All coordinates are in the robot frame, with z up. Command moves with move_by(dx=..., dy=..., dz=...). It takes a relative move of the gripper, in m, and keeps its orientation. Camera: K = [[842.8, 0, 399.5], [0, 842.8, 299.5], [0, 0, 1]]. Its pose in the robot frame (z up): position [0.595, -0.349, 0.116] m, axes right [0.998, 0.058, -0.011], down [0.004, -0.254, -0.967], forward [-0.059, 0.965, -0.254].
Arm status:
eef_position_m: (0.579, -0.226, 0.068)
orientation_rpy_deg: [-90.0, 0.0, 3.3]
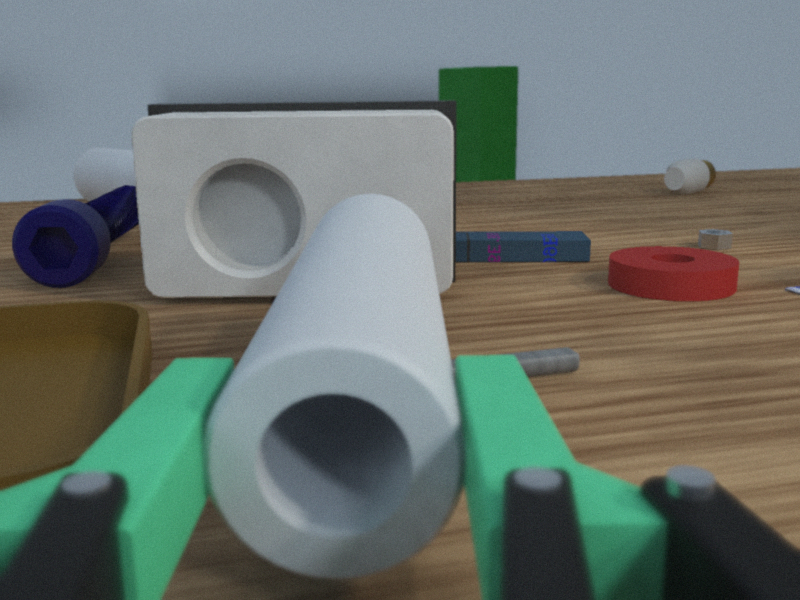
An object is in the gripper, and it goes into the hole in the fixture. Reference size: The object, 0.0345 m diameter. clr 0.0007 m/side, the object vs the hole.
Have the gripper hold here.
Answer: move_by(dx=0.000, dy=0.000, dz=0.000)
